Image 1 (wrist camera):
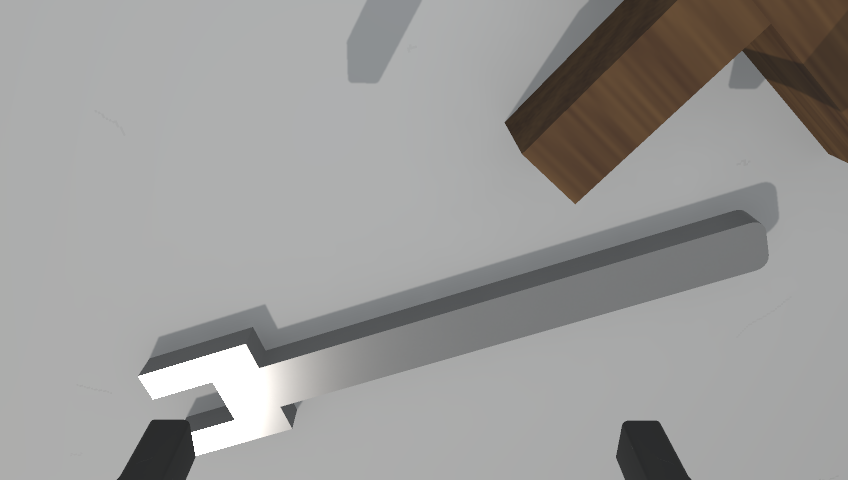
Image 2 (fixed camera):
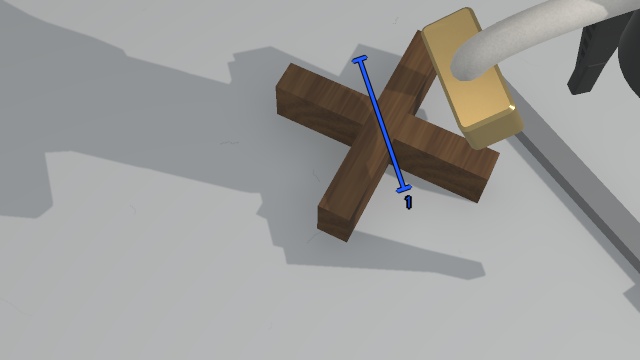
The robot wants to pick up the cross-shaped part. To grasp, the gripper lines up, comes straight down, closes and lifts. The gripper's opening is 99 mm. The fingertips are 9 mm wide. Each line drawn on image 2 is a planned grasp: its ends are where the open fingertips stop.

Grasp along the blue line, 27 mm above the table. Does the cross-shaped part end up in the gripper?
Yes.

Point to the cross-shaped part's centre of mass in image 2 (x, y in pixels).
(383, 132)
